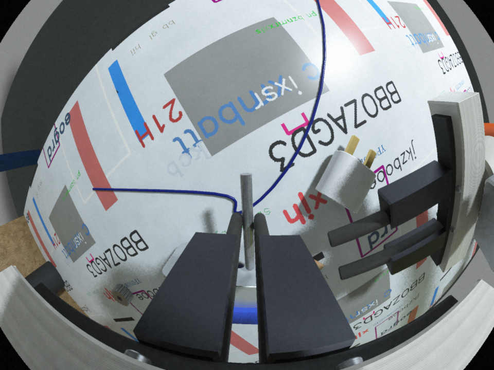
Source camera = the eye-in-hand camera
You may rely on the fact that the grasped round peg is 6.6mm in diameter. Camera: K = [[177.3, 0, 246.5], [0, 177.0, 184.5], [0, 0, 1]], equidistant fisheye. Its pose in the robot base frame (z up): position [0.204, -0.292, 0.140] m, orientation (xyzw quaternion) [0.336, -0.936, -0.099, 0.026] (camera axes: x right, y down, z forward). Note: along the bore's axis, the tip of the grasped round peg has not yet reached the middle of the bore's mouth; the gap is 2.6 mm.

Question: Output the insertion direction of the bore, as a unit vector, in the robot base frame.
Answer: [-0.62, 0.79, 0.00]

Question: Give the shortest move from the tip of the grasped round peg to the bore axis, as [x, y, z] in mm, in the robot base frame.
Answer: [6.2, 4.9, -8.4]

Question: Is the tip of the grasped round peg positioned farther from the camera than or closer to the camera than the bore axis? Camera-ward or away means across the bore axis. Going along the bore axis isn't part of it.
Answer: closer

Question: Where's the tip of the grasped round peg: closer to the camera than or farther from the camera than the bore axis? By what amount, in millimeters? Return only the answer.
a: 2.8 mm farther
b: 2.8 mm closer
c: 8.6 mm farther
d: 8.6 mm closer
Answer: d

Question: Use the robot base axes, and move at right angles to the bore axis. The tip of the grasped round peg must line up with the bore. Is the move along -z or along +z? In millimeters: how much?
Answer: 8.4 mm -z

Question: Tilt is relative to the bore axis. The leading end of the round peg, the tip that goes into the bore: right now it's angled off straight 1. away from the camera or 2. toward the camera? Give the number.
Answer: 1

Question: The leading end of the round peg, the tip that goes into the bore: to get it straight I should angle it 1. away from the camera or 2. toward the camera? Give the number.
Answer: 2

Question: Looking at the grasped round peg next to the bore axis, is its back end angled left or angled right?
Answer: left

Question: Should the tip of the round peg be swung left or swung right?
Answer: It should be swung left.

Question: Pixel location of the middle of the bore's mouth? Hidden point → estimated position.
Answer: [239, 264]

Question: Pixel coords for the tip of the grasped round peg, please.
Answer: [250, 269]

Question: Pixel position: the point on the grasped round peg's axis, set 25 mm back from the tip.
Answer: [248, 240]

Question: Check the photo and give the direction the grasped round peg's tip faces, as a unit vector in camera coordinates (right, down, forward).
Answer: [0.04, 0.96, 0.26]

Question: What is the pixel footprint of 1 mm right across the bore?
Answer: 1.3

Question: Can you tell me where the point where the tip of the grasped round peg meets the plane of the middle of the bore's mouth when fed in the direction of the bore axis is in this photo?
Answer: [249, 272]
